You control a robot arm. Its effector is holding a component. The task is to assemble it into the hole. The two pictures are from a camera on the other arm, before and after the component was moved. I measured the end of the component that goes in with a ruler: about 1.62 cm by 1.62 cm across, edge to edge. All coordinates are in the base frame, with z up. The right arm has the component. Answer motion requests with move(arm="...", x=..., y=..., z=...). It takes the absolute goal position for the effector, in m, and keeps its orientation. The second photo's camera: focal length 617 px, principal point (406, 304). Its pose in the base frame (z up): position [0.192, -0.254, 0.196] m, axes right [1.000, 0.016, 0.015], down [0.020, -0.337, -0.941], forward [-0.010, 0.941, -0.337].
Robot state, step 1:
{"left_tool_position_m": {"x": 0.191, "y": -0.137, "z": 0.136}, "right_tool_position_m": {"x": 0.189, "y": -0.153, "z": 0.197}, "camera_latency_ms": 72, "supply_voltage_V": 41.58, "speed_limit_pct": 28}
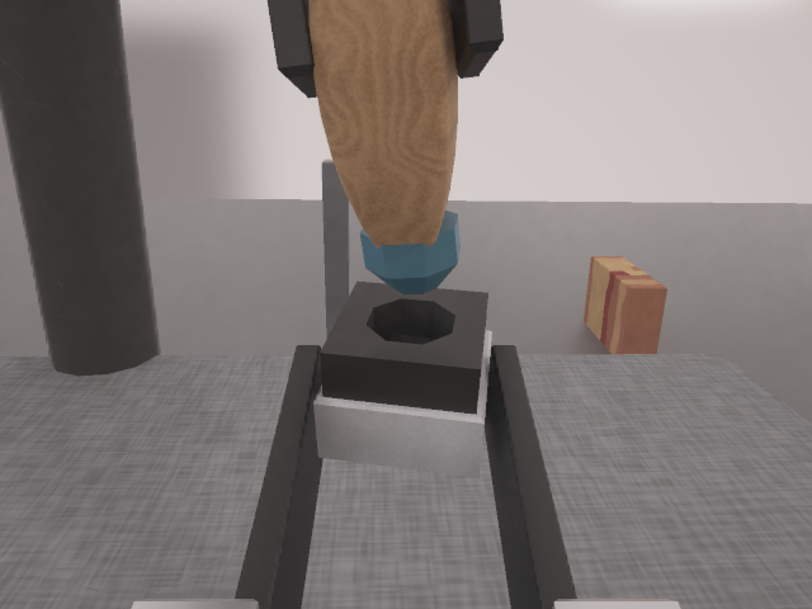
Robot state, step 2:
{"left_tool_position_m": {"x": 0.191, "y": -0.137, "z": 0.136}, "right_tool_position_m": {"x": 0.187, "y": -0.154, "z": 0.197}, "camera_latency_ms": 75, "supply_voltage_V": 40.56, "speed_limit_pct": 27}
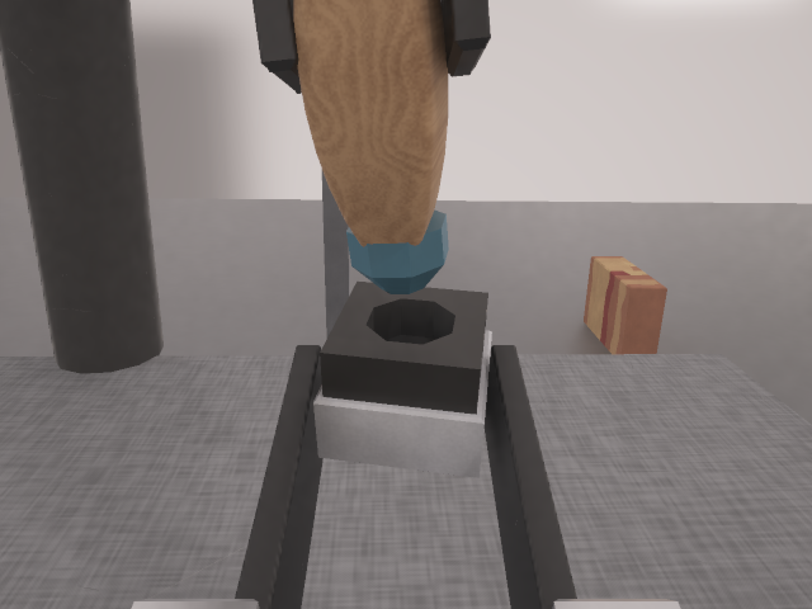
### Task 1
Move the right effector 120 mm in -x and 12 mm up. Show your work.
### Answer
Now at {"x": 0.187, "y": -0.154, "z": 0.197}
Move by {"x": -0.120, "y": 0.000, "z": 0.012}
x: 0.187 - 0.120 = 0.067
y: -0.154 + 0.000 = -0.154
z: 0.197 + 0.012 = 0.209
Answer: move(arm="right", x=0.067, y=-0.154, z=0.209)
